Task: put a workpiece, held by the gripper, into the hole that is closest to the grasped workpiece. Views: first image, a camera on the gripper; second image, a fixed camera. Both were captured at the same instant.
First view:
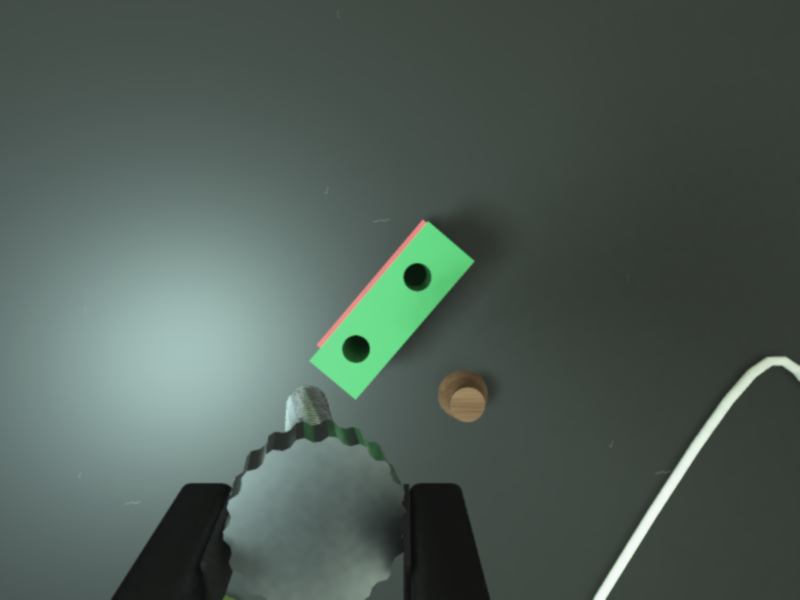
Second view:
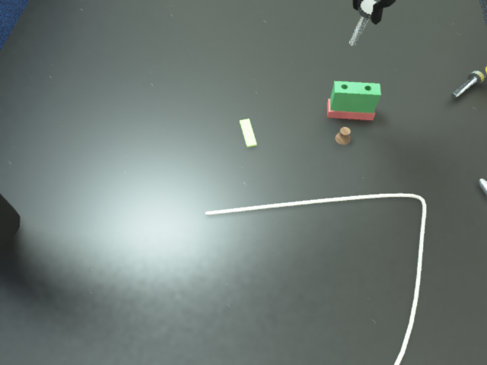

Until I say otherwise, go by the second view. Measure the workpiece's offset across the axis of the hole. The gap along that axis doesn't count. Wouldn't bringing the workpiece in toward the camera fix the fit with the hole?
Yes

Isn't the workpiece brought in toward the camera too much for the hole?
No

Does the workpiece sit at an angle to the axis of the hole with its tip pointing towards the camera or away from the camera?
Away

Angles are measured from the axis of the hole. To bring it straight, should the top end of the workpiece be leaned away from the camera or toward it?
Lean it 6 degrees away from the camera.

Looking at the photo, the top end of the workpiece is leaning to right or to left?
right

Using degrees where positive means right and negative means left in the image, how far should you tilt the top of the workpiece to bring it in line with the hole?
-8°

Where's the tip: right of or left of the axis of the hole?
Left

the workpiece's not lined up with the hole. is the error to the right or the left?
to the left
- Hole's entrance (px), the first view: [356, 349]
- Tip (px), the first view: [307, 405]
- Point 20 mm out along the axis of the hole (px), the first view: [351, 358]
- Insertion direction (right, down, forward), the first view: [0.00, -0.07, 1.00]
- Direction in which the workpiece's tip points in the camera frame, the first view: [-0.18, -0.07, 0.98]
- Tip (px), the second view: [352, 43]
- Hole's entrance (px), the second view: [344, 86]
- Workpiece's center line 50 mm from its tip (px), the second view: [366, 15]
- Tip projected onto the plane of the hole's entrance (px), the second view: [341, 84]
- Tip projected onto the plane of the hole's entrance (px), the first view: [340, 352]

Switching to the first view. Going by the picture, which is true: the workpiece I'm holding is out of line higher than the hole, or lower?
lower
